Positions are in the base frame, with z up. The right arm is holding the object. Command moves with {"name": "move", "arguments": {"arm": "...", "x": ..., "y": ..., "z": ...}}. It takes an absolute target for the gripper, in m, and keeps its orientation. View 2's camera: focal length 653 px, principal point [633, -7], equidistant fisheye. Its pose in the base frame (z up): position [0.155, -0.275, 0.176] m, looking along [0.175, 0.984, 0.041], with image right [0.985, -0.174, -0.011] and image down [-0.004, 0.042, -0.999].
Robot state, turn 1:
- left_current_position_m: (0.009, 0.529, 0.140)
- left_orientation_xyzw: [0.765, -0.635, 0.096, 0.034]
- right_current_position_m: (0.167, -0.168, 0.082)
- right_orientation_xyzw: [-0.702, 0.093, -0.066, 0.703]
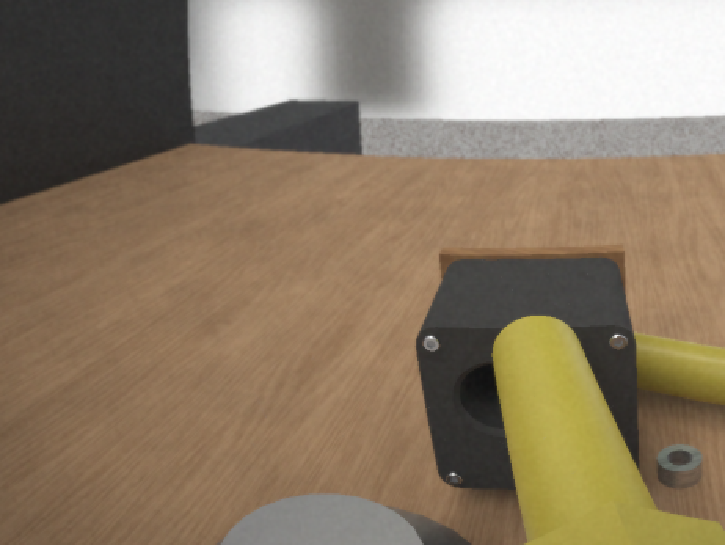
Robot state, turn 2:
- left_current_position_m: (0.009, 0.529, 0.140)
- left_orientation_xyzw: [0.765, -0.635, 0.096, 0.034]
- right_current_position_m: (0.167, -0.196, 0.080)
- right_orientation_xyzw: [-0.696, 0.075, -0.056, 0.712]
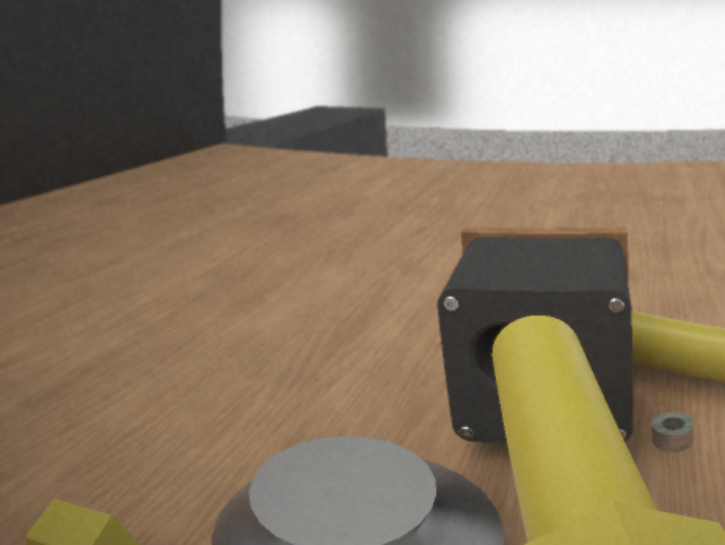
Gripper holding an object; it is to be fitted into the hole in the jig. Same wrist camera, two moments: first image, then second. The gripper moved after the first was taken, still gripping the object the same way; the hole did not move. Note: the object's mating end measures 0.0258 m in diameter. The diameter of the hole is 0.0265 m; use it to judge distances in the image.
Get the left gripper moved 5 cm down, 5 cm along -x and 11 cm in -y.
{"name": "move", "arguments": {"arm": "left", "x": -0.041, "y": 0.419, "z": 0.090}}

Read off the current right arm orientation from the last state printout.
[-0.696, 0.075, -0.056, 0.712]
